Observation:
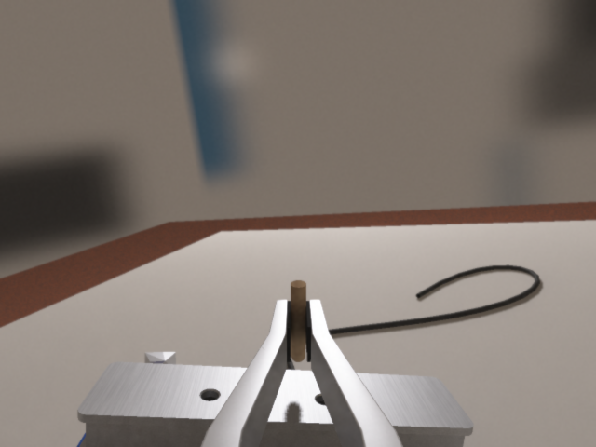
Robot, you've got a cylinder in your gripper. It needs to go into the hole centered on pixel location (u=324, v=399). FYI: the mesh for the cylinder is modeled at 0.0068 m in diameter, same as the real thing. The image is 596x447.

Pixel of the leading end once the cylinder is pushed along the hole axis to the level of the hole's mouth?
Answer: [296, 380]

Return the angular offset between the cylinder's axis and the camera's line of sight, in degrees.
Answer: 52.9 degrees

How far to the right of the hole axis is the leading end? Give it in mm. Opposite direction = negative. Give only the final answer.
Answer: -13.5

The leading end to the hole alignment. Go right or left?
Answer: right

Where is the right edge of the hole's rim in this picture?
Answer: [333, 400]

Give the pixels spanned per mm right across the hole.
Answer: 2.3

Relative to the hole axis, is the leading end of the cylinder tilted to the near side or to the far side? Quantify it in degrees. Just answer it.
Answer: far side, 8.4 degrees

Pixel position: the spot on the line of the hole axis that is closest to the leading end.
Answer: [326, 378]

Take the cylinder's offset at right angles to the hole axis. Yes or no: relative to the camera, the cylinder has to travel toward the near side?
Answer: Yes

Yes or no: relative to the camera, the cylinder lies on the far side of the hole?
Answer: Yes

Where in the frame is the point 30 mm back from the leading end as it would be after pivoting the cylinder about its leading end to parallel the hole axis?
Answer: [304, 298]

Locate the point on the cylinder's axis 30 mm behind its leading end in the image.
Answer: [298, 302]

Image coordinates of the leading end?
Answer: [298, 360]
